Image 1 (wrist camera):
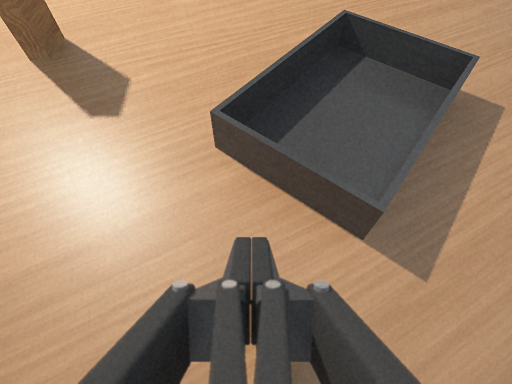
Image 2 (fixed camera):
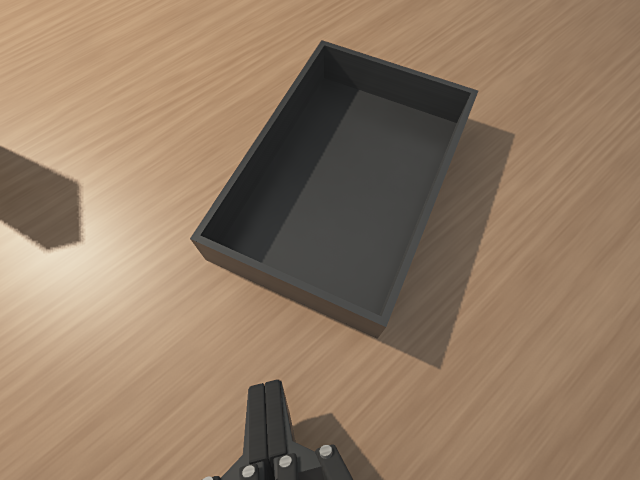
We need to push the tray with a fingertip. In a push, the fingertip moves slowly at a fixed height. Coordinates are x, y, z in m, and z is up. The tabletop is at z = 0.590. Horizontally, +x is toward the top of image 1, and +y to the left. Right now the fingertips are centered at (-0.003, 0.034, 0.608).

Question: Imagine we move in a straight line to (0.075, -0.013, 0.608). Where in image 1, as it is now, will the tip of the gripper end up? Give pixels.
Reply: (327, 141)

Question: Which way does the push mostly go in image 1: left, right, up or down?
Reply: up

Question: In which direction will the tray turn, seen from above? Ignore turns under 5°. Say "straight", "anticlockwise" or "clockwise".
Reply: straight

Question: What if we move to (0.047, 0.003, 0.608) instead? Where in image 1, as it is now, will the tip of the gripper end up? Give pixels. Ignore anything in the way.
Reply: (304, 176)
